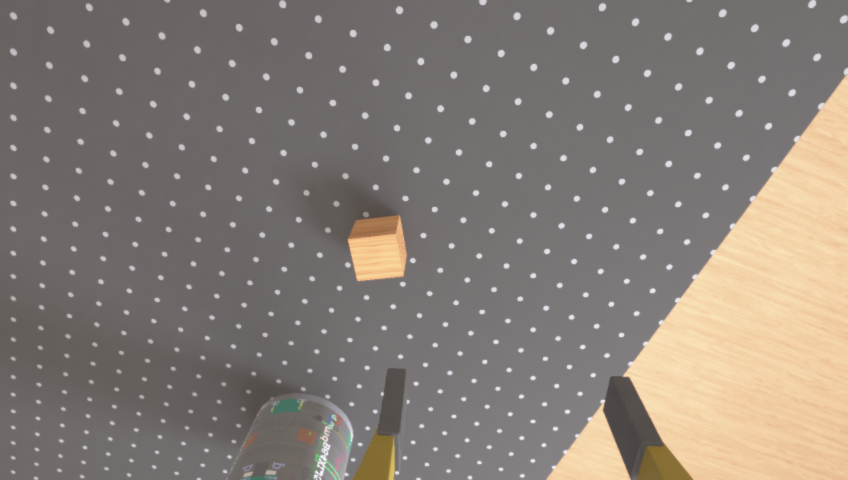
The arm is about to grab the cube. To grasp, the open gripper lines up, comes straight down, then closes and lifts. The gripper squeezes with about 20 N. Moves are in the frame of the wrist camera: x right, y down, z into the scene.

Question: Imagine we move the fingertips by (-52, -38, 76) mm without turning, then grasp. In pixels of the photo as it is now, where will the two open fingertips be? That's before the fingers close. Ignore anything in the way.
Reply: (312, 267) and (447, 271)

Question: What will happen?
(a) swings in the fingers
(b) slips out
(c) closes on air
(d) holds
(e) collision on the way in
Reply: d

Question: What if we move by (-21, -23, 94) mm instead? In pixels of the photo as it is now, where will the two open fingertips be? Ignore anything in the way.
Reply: (376, 292) and (502, 296)

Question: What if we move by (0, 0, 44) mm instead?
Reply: (410, 355) and (567, 361)

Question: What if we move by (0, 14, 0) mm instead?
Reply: (406, 426) and (605, 434)

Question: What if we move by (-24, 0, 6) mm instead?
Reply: (341, 380) and (532, 387)
